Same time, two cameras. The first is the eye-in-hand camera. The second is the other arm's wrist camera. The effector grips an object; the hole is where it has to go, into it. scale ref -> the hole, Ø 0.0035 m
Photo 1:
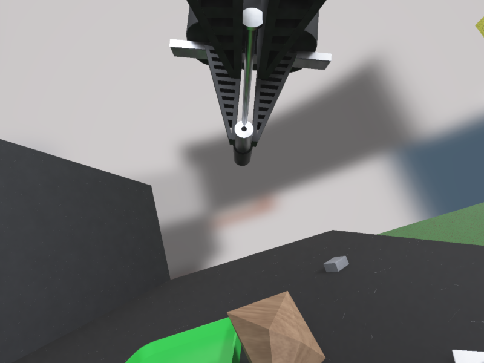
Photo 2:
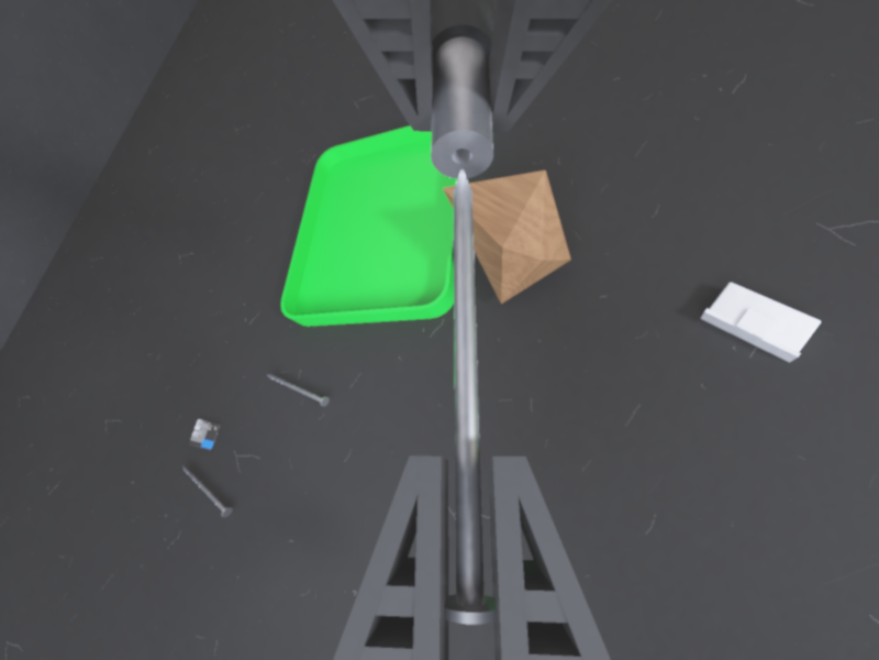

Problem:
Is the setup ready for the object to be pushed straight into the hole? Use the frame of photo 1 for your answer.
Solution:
Yes. It's lined up and straight, so guide it straight in.
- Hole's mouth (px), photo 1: x=244, y=128
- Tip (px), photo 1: x=244, y=126
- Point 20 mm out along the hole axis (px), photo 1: x=245, y=109
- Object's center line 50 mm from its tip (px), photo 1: x=249, y=55
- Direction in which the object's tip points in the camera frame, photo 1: [-0.02, 0.24, 0.97]
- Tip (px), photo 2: x=462, y=170
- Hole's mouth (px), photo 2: x=461, y=156
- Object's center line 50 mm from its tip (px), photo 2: x=468, y=484
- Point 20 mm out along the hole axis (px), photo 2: x=463, y=255
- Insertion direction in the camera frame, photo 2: [0.01, -0.93, 0.36]
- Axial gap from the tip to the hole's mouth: 3.3 mm
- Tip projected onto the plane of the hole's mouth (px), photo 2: x=461, y=155
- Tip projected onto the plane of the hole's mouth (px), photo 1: x=244, y=128
